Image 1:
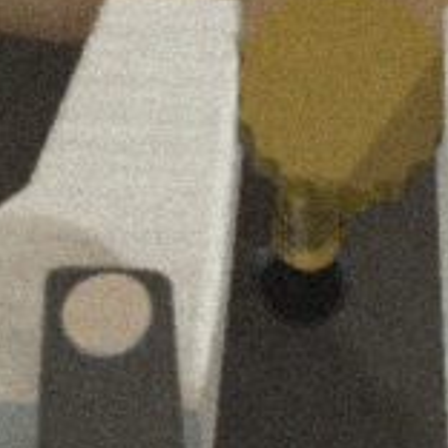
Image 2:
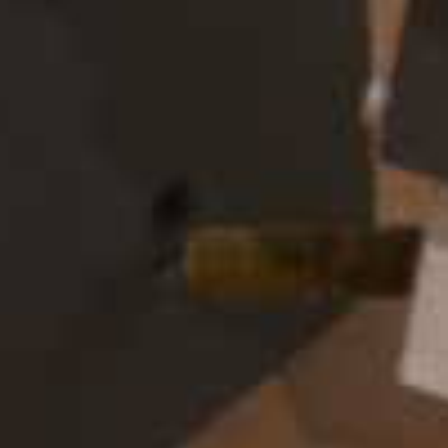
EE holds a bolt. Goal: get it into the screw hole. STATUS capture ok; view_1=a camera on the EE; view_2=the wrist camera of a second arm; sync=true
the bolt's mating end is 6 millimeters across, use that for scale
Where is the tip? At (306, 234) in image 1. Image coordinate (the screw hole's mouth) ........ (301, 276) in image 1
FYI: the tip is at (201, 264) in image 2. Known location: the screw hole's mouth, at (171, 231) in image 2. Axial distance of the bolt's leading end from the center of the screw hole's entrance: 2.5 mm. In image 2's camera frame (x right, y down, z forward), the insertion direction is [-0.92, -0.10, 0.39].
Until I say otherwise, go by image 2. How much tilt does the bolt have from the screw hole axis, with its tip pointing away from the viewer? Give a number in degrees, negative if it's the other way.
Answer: 2
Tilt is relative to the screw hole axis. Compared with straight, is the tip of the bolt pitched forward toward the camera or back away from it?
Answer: The tip is pitched back away from the camera.
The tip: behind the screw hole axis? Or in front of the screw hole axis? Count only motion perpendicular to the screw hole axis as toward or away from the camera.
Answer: Behind
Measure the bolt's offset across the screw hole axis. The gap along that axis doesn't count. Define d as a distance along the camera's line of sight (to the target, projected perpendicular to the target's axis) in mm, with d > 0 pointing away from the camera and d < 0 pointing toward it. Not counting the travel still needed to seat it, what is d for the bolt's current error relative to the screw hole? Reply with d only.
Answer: 1.1
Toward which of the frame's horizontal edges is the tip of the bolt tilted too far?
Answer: Toward the bottom edge
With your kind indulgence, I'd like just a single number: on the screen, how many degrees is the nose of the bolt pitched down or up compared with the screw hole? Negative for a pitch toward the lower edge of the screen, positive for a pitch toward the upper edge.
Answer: -7°
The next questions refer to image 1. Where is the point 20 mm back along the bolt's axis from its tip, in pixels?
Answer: (326, 156)
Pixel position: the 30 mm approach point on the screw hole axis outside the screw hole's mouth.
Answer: (340, 107)
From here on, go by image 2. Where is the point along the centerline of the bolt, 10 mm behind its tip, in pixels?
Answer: (312, 263)
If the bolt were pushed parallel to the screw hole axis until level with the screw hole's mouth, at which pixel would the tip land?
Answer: (173, 261)
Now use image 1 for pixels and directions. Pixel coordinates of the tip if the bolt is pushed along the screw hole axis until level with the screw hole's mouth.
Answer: (303, 246)
